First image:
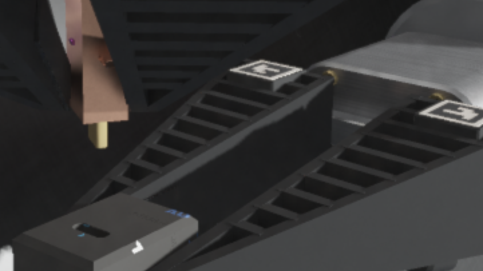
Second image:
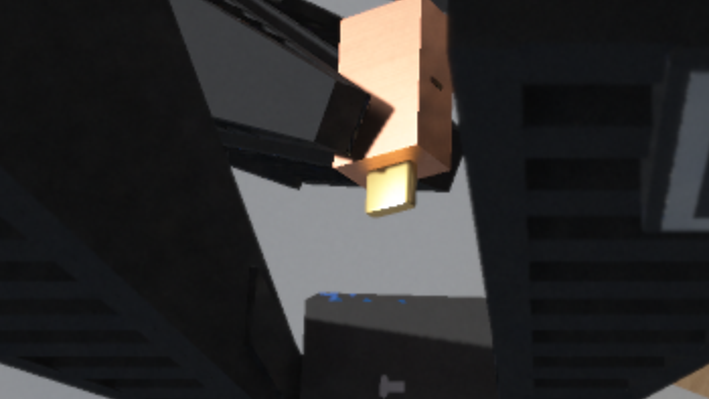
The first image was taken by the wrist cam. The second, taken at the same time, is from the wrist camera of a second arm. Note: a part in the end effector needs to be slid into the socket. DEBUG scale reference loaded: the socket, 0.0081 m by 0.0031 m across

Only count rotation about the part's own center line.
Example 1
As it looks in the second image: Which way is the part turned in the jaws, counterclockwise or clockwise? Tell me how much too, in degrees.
Clockwise, 20°
